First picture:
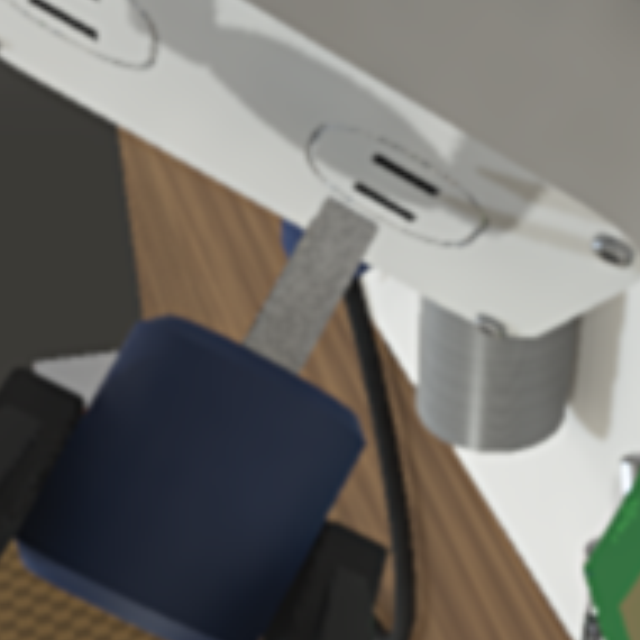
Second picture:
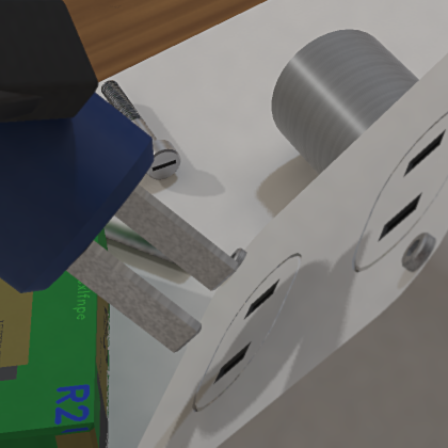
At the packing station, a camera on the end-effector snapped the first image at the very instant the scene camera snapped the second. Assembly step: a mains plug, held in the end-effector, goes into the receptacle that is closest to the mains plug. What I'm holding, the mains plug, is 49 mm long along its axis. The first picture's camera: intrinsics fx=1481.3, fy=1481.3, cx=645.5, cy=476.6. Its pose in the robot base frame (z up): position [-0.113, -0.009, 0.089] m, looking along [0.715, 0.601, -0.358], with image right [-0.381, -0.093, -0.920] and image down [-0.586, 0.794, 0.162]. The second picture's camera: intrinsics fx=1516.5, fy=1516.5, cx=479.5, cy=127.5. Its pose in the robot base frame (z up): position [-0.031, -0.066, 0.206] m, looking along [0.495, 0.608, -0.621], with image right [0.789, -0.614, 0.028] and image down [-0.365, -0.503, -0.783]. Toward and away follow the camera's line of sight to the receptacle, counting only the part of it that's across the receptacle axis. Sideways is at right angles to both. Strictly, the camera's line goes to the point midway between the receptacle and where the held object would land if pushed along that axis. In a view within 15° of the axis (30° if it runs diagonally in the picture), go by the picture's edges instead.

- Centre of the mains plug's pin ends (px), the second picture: [208, 308]
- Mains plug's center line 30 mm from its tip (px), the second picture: [31, 171]
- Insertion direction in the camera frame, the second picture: [0.77, 0.59, 0.25]
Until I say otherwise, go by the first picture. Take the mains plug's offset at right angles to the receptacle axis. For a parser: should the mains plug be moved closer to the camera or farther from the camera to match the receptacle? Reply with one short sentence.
It should be moved farther from the camera.
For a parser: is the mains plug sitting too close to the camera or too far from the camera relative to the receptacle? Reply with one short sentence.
It is too close to the camera.
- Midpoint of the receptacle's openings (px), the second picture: [247, 330]
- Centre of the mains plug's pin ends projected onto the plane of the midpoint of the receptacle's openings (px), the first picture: [375, 166]
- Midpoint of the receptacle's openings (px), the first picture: [395, 189]
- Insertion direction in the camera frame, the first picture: [0.41, -0.89, 0.21]
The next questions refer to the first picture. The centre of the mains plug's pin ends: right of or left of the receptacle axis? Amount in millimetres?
Left, 3 mm
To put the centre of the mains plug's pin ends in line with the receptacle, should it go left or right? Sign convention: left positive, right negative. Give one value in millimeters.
-3
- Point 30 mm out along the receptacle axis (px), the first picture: [273, 418]
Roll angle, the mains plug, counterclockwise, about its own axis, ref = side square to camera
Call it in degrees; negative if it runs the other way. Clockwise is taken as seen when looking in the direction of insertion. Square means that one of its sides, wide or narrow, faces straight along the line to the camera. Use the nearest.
-2
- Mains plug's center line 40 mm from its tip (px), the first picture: [166, 541]
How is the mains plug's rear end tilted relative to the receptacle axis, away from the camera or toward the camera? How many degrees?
Away, 3°
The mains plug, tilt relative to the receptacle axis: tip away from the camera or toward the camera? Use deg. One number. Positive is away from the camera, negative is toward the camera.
-3
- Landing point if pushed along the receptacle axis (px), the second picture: [251, 338]
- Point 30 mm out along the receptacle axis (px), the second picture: [69, 207]
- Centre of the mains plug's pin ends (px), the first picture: [345, 221]
